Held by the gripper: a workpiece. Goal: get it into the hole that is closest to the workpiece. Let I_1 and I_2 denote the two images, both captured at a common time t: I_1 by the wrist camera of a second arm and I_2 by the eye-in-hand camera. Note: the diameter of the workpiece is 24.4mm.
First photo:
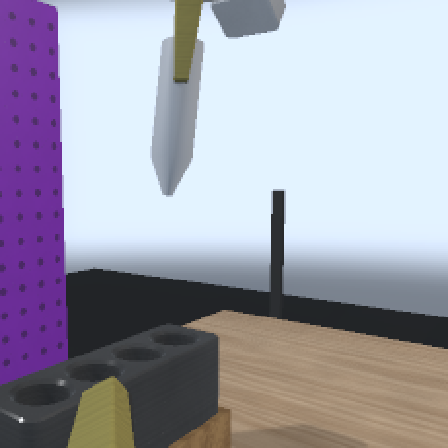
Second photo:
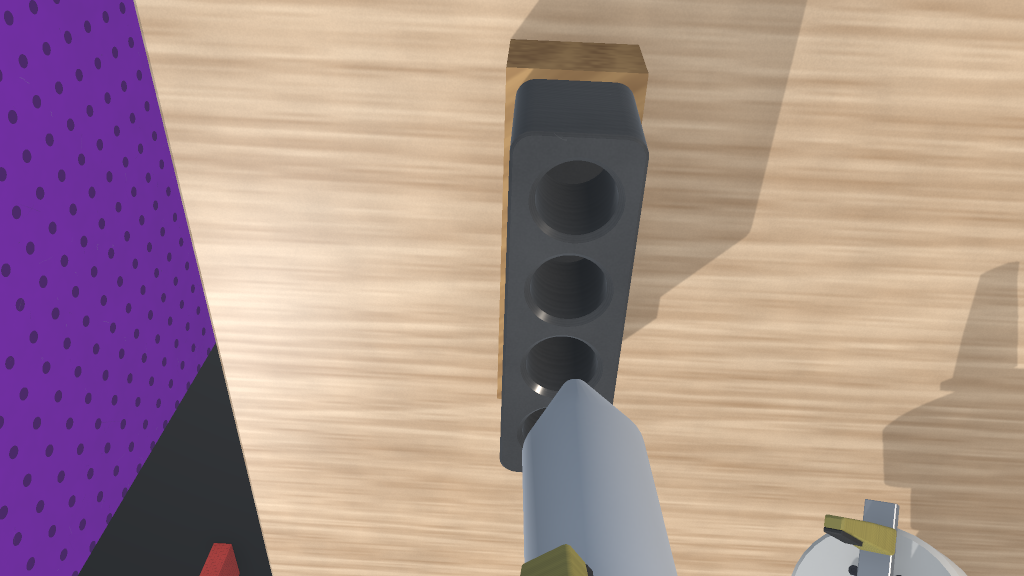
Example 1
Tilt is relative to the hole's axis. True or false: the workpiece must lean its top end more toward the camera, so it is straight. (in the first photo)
True

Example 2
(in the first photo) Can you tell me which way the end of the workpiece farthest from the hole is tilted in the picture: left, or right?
Right

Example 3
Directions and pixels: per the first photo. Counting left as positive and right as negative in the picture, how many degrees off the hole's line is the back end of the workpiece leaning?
-6°

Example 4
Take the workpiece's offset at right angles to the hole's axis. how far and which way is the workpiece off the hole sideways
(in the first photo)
3.6 mm left

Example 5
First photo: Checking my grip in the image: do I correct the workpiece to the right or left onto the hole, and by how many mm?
Right, 3.6 mm

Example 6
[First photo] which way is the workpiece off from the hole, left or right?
left
